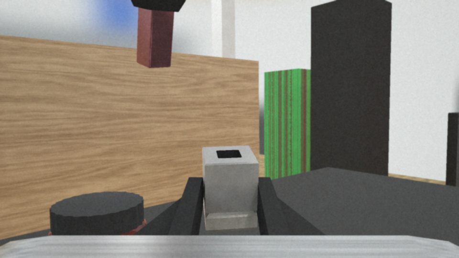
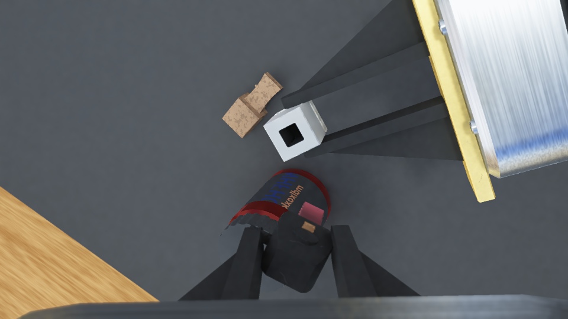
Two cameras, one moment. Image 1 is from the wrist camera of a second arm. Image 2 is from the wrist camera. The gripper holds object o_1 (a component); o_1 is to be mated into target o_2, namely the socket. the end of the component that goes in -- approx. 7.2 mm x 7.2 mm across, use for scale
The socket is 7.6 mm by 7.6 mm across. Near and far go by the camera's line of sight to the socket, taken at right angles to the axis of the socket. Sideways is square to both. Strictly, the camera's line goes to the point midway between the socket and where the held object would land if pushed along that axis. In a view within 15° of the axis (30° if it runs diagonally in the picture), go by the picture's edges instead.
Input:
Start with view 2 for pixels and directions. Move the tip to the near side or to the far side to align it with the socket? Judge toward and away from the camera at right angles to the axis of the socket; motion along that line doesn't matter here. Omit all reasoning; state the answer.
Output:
near side
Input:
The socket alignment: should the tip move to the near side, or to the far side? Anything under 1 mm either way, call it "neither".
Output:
near side
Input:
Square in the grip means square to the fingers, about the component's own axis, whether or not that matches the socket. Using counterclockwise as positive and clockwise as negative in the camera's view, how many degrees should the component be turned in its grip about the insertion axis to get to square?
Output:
+26°
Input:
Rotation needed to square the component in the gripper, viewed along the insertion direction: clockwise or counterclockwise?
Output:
Counterclockwise
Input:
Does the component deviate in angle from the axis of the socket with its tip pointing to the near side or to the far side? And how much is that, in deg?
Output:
9° to the far side
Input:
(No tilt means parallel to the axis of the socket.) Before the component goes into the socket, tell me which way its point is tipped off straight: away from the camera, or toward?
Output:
Away
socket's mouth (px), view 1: (228, 153)
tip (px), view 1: (153, 64)
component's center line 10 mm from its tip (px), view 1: (155, 28)
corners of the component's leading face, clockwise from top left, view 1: (135, 62), (157, 61), (171, 67), (149, 68)
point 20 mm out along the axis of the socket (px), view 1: (228, 91)
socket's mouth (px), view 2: (291, 135)
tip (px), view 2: (310, 215)
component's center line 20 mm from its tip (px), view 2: (302, 237)
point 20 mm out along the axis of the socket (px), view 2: (279, 151)
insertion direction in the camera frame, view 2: [0.22, -0.33, 0.92]
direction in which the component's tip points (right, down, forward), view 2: [0.17, -0.18, 0.97]
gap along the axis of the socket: 28 mm
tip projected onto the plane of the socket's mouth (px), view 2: (321, 182)
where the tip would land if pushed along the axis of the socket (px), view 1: (158, 158)
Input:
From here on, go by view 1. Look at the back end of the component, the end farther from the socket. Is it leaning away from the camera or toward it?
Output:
Toward it
